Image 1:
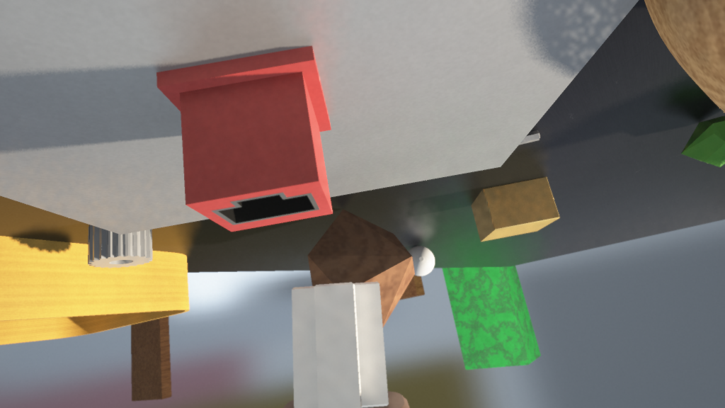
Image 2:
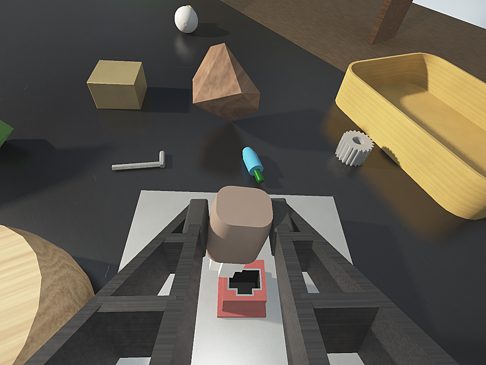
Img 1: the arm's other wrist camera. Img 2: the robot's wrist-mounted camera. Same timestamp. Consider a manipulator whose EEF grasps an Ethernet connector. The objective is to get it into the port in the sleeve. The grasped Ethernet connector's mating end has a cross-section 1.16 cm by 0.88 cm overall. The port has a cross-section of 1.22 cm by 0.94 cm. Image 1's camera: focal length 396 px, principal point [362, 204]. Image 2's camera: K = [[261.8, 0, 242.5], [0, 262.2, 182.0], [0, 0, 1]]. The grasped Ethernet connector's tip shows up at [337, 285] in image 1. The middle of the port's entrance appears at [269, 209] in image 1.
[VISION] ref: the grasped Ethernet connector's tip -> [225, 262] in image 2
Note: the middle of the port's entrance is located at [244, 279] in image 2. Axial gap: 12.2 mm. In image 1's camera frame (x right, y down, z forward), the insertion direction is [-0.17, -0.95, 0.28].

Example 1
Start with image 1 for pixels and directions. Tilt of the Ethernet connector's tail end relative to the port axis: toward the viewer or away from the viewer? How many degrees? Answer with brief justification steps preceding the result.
If it were straight, the Ethernet connector would be seen about 85° from end-on
It's seen about 87° from end-on
Its tail end leans 87 - 85 = 2° away from the viewer, so its leading end points toward the viewer
Answer: 2° away

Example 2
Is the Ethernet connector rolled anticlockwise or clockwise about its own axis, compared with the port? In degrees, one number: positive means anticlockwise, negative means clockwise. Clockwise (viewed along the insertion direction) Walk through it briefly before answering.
Across its leading end, its midline runs from [296, 288] to [379, 282]
Matched to the port, that would run from [296, 288] to [379, 282]
So it's rolled about 0°
Answer: 0

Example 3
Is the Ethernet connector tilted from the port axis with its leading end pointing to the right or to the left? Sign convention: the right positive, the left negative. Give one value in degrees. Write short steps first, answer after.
Leading end at [337, 285]
10 mm back along its center line: [341, 362]
If it were straight, that would be at [349, 361]
The difference has a component of 7.9 px to the left
At about 7.54 px/mm, that's 7.9 / 7.54 = 1.0 mm
Its tail end leans asin(1.0 / 10) = 6° that way, so its leading end points to the right
Answer: 6
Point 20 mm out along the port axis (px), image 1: [286, 355]
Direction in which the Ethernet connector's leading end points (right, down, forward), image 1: [-0.07, -0.96, 0.26]
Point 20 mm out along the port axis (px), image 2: [249, 258]
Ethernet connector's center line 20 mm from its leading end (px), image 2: [234, 235]
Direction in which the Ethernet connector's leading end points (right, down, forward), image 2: [-0.19, 0.64, 0.75]
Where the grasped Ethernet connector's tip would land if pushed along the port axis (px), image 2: [224, 274]
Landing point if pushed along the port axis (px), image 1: [324, 203]

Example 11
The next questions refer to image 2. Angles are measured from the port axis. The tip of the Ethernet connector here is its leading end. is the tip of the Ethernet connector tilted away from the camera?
no

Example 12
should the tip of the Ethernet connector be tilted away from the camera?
yes

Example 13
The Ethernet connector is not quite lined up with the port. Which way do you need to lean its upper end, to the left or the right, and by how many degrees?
To the left, 6°

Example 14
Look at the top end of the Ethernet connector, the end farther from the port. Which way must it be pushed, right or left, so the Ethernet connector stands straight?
Left
